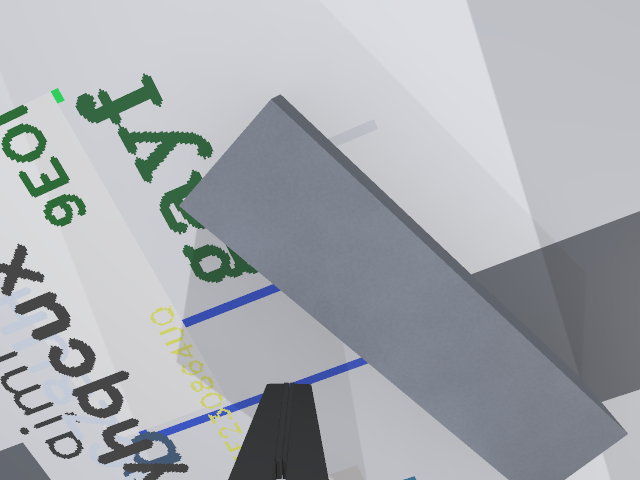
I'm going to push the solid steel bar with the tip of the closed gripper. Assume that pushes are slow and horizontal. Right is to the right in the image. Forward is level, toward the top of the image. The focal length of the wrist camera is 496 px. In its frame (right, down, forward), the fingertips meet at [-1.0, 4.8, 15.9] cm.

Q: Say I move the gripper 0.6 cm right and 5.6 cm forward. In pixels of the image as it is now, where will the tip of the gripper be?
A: [305, 223]

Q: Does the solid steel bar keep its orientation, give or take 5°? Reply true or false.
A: false

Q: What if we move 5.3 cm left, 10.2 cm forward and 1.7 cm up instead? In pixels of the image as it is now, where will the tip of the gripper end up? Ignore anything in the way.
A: [37, 46]

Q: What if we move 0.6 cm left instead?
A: [269, 391]

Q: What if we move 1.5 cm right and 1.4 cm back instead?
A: [335, 428]
